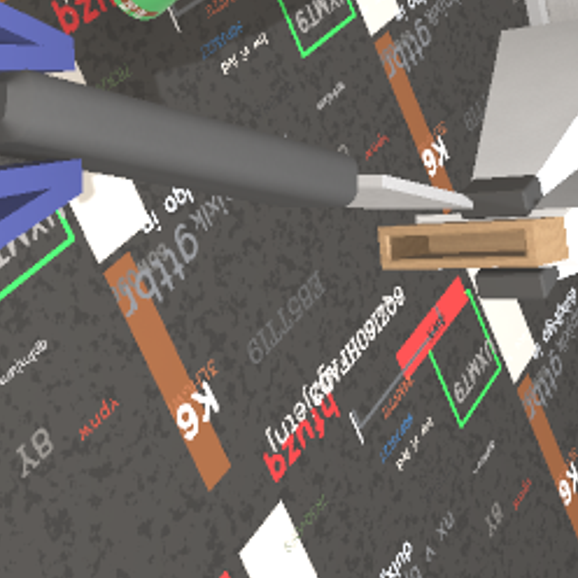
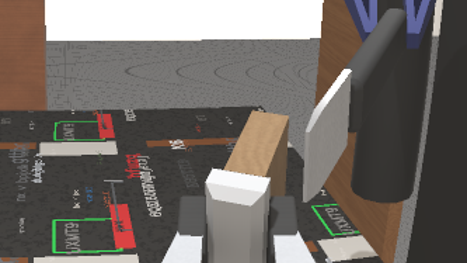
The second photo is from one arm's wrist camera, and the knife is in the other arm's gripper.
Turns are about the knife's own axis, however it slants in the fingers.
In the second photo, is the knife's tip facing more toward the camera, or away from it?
toward

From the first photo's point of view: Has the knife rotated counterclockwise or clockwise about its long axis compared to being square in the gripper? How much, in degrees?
1.3° counterclockwise
